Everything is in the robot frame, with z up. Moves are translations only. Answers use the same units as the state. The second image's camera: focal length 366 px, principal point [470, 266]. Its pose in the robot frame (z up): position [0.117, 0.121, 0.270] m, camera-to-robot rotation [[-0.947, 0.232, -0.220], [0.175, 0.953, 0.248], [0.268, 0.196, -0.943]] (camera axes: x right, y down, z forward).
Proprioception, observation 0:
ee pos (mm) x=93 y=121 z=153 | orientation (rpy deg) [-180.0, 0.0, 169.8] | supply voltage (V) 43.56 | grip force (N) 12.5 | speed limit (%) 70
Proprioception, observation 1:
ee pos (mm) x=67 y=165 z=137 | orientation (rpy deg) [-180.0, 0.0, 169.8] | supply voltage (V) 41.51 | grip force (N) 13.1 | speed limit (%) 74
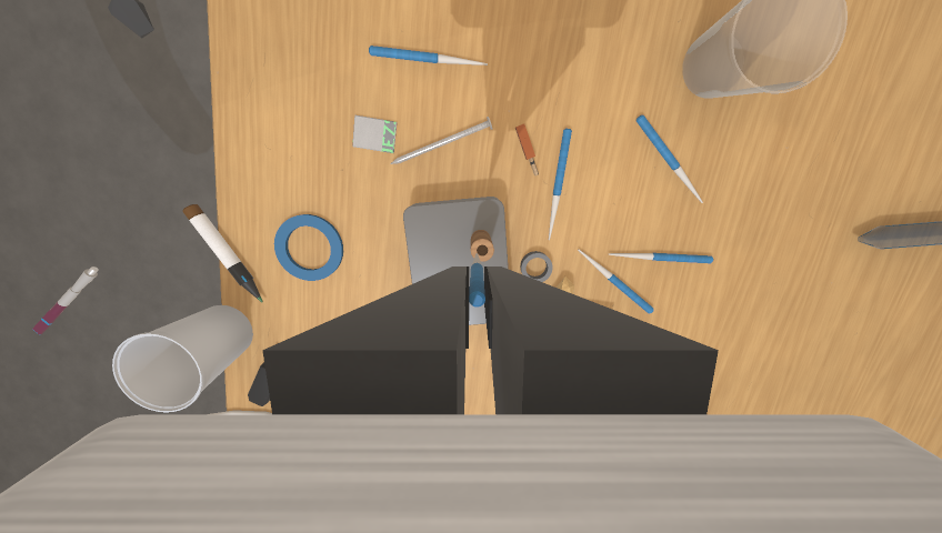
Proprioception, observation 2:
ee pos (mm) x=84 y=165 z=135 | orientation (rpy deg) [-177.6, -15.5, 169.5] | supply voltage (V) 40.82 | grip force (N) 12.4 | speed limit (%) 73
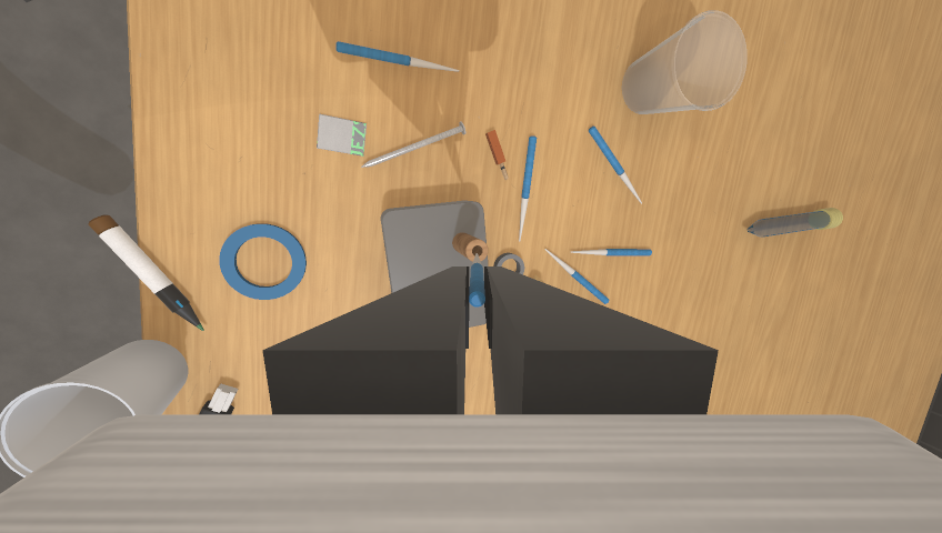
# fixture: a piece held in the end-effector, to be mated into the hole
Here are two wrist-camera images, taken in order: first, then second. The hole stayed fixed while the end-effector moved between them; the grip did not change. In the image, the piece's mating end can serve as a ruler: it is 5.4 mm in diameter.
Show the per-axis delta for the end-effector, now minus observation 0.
x=-9 y=44 z=-18
